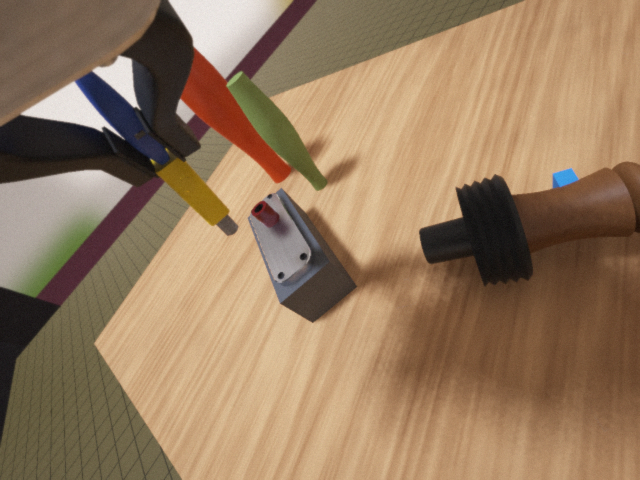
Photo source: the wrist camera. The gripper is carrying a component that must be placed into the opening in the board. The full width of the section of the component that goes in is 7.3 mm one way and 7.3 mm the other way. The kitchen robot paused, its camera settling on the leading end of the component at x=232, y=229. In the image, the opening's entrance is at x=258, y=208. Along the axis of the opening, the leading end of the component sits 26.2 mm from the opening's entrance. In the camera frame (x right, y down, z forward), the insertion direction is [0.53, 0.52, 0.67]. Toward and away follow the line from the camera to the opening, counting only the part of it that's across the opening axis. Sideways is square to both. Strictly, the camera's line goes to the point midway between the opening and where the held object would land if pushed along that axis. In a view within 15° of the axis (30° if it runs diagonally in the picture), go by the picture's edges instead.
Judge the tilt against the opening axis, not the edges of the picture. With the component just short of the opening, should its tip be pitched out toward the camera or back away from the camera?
Out toward the camera
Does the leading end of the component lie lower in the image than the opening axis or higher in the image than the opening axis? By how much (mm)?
lower, 19.2 mm
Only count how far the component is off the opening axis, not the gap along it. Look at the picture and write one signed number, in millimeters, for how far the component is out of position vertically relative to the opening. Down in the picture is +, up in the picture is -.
+19.2 mm
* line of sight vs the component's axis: 53.3 deg
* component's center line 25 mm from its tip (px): x=199, y=195
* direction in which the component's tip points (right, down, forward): [0.34, 0.57, 0.75]
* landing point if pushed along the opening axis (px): x=266, y=255
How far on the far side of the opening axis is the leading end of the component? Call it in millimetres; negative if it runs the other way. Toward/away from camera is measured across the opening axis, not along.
-41.3
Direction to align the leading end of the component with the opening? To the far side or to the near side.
far side
